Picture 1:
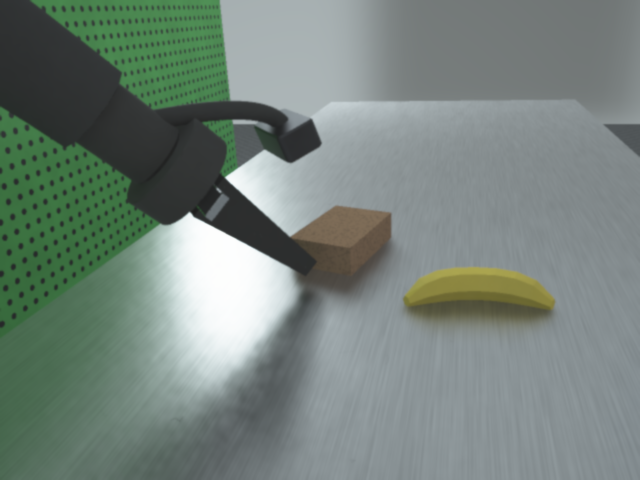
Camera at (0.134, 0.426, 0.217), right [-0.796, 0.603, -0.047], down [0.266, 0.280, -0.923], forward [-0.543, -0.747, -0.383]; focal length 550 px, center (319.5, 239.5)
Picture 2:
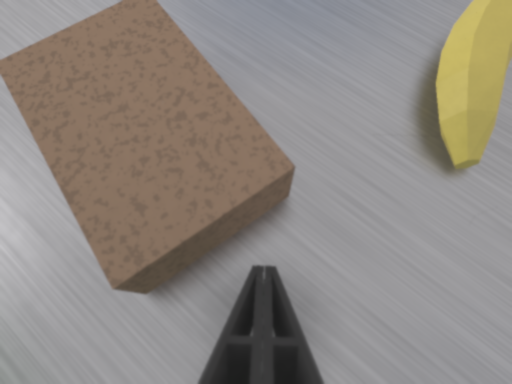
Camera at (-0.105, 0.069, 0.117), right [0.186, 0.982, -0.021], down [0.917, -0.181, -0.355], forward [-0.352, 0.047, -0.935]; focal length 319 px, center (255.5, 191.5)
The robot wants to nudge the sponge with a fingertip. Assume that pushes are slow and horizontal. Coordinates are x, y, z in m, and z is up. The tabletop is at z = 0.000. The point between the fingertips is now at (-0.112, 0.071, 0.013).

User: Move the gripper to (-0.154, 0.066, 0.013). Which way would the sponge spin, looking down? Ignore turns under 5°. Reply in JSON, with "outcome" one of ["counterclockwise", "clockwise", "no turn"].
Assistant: {"outcome": "counterclockwise"}

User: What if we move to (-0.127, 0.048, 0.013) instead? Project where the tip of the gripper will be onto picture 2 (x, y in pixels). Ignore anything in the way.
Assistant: (185, 253)

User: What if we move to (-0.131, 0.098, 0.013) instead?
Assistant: (331, 214)

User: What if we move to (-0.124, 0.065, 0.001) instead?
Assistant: (240, 258)
